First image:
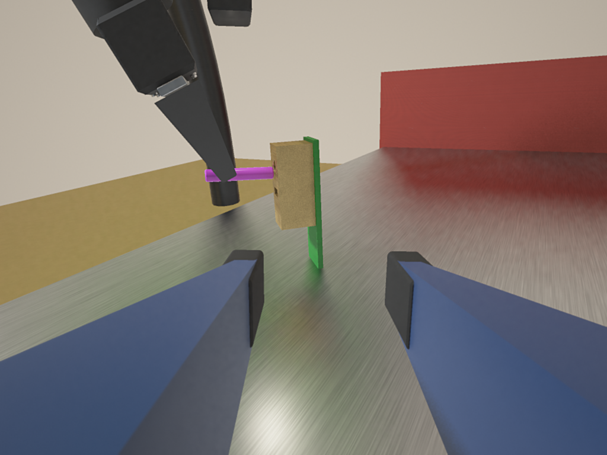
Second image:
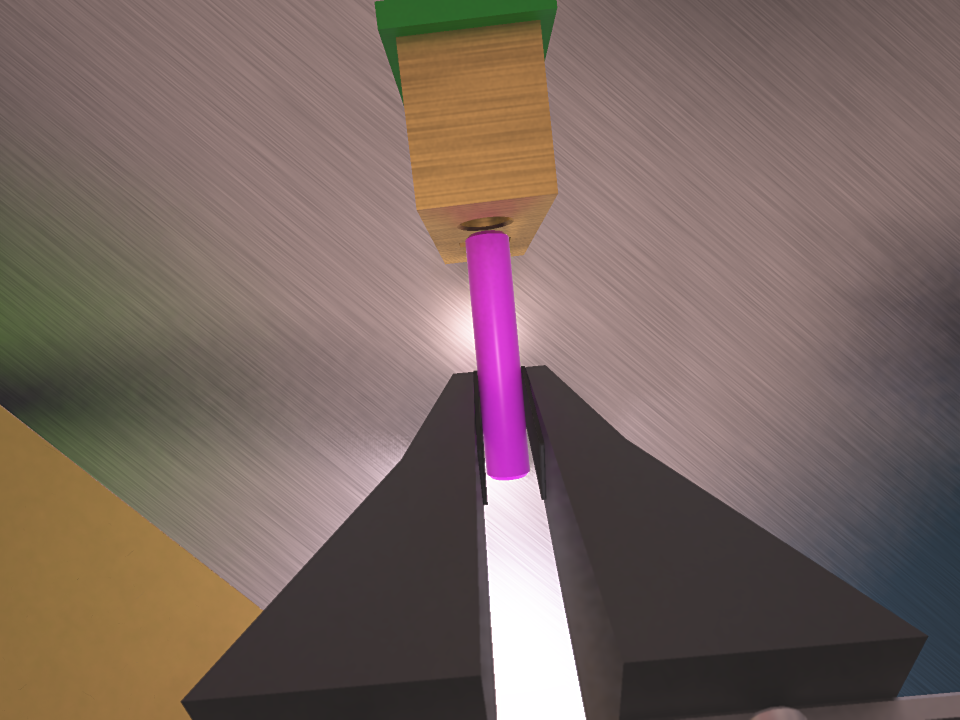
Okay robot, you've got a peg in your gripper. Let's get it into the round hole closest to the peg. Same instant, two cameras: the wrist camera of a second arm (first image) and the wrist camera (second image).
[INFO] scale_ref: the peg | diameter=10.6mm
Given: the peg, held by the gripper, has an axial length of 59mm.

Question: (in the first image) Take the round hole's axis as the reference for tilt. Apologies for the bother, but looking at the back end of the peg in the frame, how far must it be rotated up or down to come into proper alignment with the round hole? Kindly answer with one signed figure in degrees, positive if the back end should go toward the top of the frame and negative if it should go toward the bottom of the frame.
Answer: -3°
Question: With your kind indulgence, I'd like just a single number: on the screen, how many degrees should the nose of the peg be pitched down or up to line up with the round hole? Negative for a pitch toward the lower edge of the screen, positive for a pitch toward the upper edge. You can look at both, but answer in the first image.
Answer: +3°
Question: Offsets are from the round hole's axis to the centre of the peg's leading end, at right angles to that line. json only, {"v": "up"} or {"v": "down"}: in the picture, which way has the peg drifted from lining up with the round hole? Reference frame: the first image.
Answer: {"v": "down"}
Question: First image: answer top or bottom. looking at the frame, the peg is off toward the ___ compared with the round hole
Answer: bottom
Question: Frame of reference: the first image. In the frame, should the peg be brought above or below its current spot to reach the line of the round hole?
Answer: Above
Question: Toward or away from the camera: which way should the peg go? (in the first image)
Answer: Toward the camera
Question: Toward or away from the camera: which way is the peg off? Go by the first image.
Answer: Away from the camera
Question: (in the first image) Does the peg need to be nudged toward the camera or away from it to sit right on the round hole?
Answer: Toward it
